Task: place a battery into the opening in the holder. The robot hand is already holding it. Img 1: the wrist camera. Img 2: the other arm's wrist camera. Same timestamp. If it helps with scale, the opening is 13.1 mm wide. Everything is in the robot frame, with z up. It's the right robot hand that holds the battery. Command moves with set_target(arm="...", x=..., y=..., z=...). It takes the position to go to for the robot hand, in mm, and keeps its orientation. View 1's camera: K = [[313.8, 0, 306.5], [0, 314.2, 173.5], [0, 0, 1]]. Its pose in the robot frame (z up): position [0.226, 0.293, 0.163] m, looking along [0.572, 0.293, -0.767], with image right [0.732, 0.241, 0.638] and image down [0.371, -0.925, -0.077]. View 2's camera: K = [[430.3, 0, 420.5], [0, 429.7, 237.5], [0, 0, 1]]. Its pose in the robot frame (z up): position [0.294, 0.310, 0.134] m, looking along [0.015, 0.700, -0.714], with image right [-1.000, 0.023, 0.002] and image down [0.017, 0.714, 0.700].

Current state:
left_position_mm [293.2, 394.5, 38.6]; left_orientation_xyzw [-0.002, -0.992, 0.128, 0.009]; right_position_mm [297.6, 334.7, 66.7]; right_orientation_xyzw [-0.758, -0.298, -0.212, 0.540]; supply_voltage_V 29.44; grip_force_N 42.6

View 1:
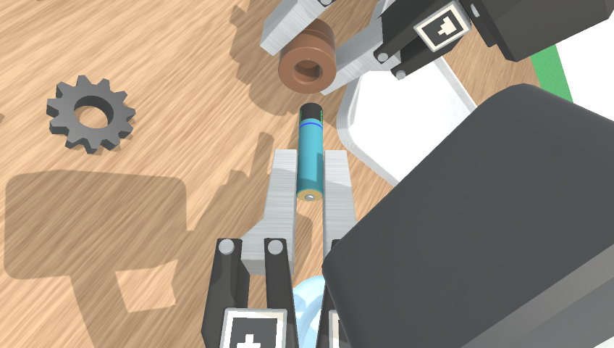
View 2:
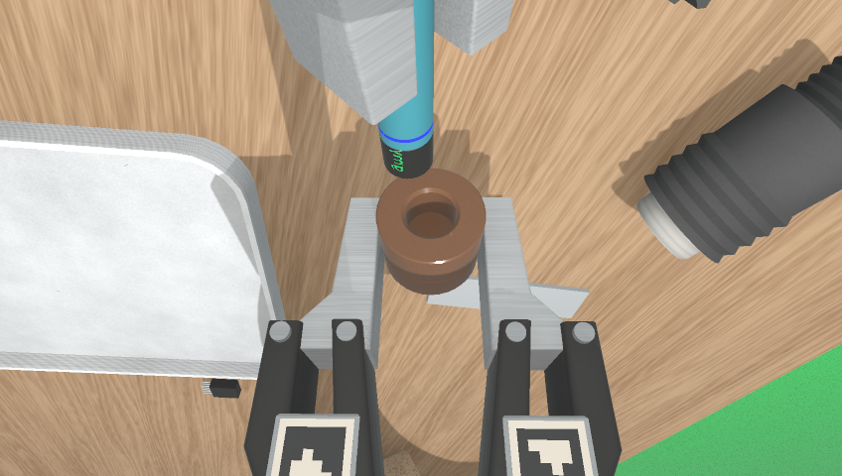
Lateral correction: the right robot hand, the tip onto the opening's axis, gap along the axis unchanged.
set_target(arm="right", x=292.9, y=335.3, z=68.4)

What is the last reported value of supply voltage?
29.44 V

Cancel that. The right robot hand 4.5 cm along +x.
set_target(arm="right", x=342.6, y=334.7, z=66.7)
